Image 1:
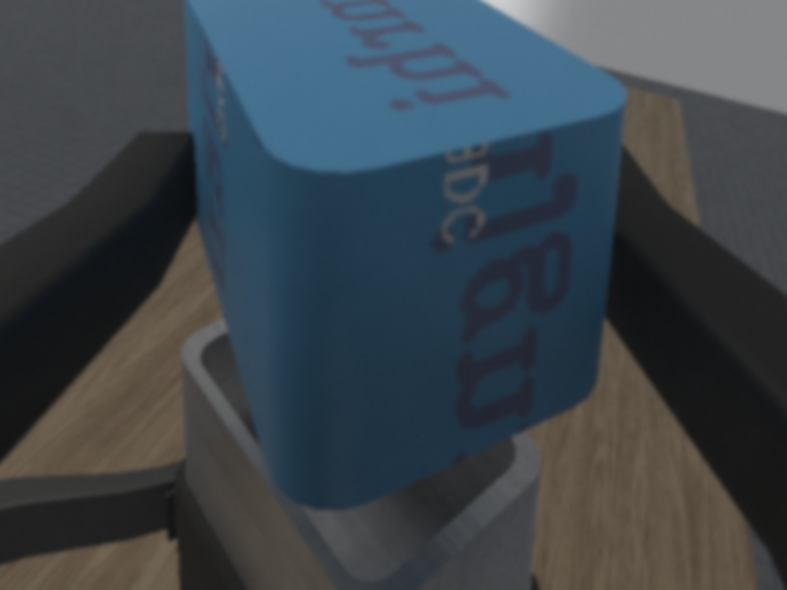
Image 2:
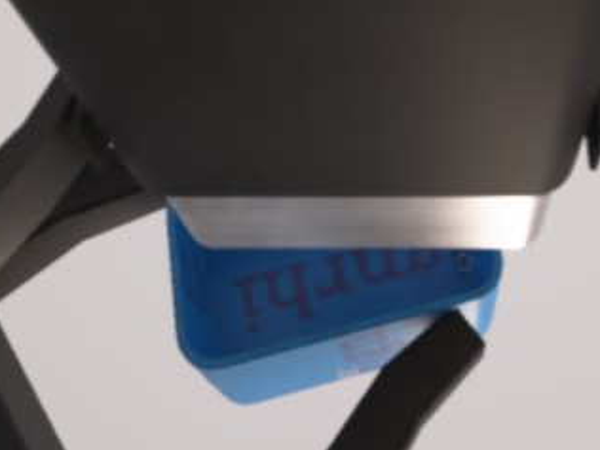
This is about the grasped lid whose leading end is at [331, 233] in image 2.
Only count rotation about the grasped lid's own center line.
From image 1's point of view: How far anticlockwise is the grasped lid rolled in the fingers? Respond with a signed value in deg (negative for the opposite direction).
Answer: 25.0
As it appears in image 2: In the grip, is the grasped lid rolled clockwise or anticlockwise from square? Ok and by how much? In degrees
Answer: 25.0 deg clockwise
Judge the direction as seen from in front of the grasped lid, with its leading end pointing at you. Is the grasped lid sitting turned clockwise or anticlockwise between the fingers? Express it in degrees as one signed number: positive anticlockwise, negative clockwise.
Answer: -25.0
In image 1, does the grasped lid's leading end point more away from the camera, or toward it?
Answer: away
